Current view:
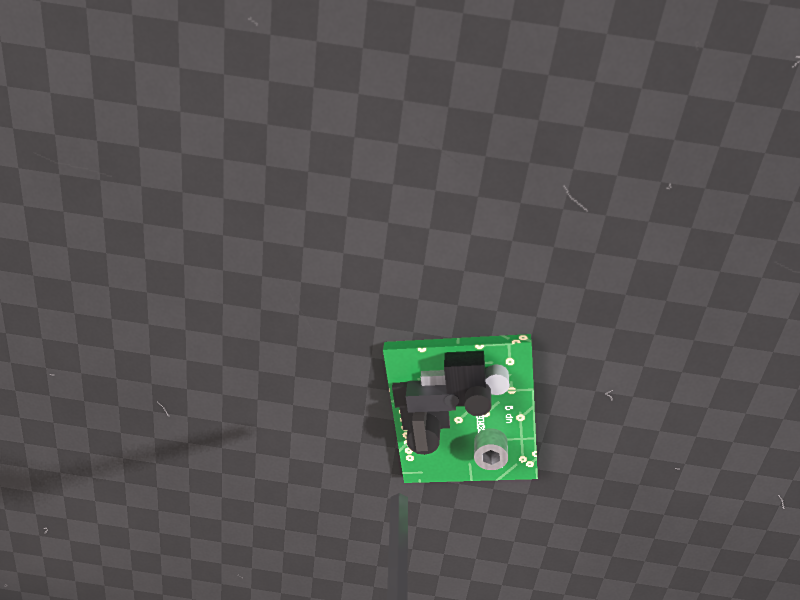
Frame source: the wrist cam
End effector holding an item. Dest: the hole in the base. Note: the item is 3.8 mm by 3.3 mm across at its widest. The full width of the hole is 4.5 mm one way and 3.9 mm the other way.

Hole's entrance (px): (491,457)
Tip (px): (399,500)
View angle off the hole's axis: 42 degrees
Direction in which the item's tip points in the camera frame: [0.01, -0.44, 0.90]
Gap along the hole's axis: 28.7 mm
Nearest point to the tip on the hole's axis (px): (492,556)
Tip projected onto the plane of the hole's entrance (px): (410,405)
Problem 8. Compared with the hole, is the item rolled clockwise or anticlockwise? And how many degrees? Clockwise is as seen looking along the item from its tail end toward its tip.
Clockwise, 7 degrees
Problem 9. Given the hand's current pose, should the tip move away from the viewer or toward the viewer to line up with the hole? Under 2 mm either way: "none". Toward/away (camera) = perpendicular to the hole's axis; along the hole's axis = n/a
Away
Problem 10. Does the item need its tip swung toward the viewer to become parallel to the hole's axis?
Yes
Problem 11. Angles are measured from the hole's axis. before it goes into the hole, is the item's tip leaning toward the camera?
no
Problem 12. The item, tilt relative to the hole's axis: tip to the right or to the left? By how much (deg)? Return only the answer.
Left, 4 degrees
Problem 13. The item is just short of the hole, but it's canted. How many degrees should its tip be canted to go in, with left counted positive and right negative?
-4°
